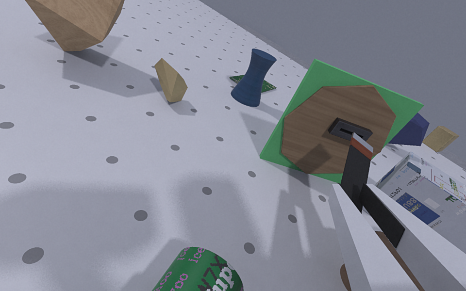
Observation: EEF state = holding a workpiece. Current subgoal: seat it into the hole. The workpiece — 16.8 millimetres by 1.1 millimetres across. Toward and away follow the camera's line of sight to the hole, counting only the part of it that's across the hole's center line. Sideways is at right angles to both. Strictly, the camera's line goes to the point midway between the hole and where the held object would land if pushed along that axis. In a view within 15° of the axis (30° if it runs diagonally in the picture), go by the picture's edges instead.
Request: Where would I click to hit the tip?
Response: (363, 140)
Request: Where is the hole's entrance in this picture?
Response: (351, 133)
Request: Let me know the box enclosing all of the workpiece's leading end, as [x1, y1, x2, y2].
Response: [352, 132, 373, 148]
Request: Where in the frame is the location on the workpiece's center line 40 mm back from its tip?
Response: (351, 195)
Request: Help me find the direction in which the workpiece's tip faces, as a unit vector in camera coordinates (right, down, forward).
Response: [0.43, -0.75, 0.49]
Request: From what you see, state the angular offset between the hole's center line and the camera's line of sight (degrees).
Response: 41°
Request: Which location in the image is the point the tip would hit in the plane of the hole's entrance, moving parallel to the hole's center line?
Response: (354, 129)
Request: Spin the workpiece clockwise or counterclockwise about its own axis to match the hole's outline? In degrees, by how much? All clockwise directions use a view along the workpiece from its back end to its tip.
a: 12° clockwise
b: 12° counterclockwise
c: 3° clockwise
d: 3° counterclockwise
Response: b
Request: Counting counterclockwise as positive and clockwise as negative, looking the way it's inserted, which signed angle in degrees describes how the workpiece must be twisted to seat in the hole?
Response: 12°
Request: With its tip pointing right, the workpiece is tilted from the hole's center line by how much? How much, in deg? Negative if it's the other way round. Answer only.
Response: 30
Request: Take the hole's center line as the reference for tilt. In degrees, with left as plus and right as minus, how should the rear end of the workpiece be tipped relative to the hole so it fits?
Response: -30°
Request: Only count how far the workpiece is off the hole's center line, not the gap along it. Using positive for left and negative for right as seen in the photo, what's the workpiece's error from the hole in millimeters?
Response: -3.2 mm
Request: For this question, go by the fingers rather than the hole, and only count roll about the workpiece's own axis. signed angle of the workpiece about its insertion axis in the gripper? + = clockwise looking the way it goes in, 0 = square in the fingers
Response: +27°
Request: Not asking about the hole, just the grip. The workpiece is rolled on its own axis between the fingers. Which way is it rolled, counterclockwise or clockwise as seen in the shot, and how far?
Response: Clockwise, 27°
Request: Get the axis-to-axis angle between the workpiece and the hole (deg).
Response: 30°
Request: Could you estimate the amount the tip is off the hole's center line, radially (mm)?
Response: 3.7 mm
